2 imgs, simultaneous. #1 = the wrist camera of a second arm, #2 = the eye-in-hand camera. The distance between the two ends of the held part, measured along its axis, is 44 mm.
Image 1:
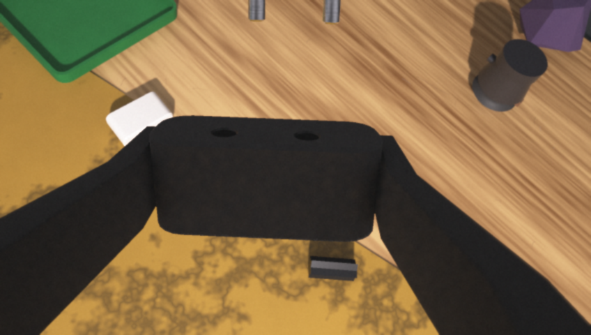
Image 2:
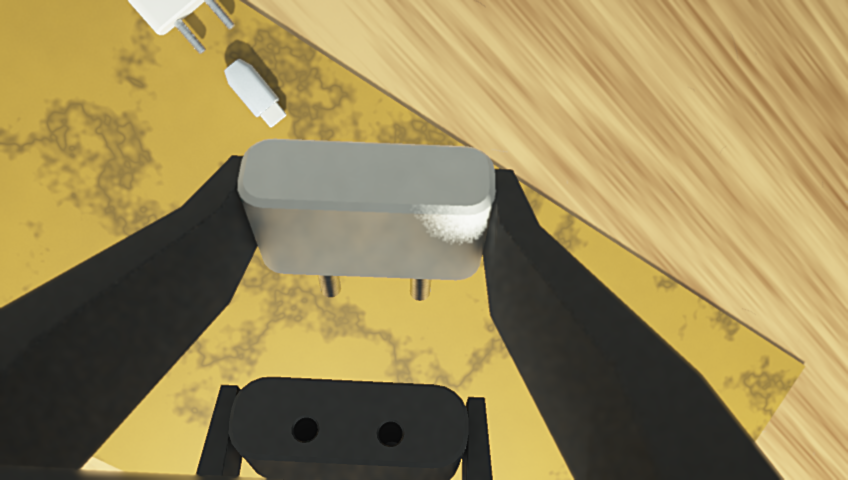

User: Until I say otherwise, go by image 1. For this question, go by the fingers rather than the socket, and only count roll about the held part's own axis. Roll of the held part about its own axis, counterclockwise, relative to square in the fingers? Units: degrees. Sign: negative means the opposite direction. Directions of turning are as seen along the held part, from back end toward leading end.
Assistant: 1
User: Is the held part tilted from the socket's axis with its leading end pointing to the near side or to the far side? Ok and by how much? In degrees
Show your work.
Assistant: If it were straight, the held part would be seen about 82° from end-on
It's seen about 82° from end-on
Its back end leans 82 - 82 = 0°
Answer: 0°
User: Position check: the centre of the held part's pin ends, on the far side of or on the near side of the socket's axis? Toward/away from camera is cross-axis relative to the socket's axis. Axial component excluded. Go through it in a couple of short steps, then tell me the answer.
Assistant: Image 1: leading end at (293, 22), socket at (265, 133)
Image 2: leading end at (375, 291), socket at (347, 430)
Let g be the gap along the axis, d the offset away from image 1's camera, and s the offset to the right in image 1
s ≈ 6.3 mm
In image 1 it looks 28.7 mm out along the axis: 0.93 g + 0.35 d - 0.01 s = 28.7
In image 2 it looks 26.4 mm out along the axis: 0.26 g + 0.93 d - 0.26 s = 26.4
Solving: g = 21.9 mm, d = 24.0 mm
Answer: far side
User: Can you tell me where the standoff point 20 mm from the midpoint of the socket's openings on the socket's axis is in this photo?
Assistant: (266, 45)
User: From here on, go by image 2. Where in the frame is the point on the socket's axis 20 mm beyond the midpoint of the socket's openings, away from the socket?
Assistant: (341, 404)
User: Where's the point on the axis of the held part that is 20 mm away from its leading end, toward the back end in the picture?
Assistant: (372, 244)
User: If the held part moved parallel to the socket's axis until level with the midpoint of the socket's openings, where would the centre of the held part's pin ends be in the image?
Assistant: (378, 329)
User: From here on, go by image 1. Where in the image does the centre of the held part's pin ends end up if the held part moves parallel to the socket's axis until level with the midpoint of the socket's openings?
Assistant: (291, 103)
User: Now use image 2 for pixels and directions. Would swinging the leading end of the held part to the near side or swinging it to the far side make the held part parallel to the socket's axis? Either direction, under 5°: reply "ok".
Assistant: ok
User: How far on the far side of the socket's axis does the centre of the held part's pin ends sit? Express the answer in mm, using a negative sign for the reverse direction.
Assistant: 22.9
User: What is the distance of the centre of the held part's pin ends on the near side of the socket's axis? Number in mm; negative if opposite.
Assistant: -22.9
